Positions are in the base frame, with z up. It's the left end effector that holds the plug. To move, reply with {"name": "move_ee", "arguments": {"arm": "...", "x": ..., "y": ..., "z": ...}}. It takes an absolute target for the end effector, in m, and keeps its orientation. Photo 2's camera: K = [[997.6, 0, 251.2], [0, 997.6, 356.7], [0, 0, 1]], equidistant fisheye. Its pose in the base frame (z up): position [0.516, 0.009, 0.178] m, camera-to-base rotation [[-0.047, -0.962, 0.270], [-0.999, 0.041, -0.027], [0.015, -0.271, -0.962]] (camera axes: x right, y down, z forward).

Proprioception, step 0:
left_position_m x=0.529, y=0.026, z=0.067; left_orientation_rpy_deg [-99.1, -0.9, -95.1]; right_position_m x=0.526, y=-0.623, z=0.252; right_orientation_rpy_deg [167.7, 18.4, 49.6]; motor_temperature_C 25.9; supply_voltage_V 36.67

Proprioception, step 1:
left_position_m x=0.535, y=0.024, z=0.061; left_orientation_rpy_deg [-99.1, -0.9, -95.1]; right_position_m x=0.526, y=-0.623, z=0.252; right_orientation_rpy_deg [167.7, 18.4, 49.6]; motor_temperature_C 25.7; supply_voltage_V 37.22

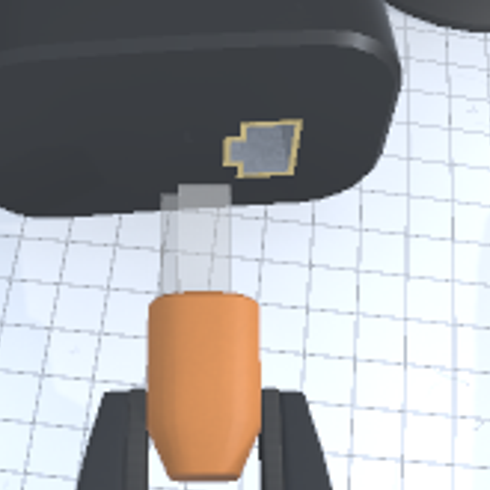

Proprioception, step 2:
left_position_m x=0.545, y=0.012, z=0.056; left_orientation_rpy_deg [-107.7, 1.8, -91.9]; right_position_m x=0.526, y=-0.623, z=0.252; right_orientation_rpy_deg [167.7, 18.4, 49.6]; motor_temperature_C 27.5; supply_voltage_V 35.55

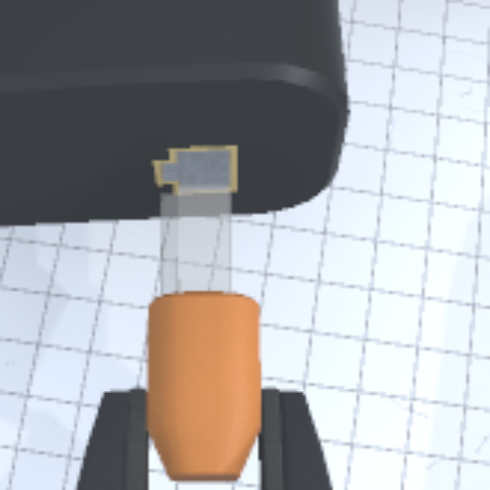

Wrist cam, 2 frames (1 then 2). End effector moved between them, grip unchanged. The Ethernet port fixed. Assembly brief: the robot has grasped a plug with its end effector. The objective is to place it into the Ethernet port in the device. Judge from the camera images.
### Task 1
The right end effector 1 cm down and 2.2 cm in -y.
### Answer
{"name": "move_ee", "arguments": {"arm": "right", "x": 0.526, "y": -0.645, "z": 0.242}}
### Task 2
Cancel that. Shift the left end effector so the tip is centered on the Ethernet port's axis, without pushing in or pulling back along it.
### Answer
{"name": "move_ee", "arguments": {"arm": "left", "x": 0.545, "y": 0.012, "z": 0.056}}
